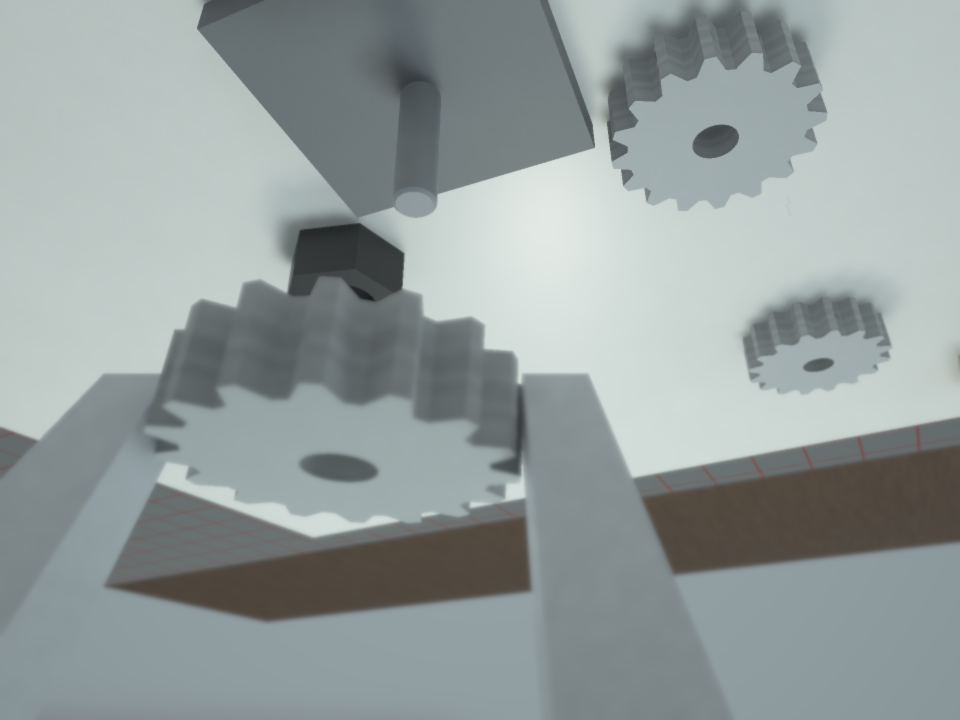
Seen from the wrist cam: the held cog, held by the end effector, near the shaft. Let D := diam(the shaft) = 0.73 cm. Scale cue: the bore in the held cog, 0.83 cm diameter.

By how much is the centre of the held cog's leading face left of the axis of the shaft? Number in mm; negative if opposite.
6.3

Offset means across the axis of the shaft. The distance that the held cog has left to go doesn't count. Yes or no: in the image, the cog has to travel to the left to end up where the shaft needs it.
No

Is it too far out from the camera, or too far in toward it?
Too far in toward the camera, 17.1 mm.

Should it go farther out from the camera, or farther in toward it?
Farther out from the camera, 17.1 mm.

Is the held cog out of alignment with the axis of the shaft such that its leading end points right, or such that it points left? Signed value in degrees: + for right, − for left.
3
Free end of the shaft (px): [414, 205]
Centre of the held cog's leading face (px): [352, 377]
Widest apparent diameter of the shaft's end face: 38 px
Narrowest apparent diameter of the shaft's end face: 26 px
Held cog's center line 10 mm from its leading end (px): [339, 461]
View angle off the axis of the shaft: 49°
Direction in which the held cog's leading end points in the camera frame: [0.05, -0.87, 0.49]
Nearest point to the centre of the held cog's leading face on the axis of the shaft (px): [400, 441]
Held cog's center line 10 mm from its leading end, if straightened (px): [344, 462]
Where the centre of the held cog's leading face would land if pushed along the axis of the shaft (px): [378, 117]
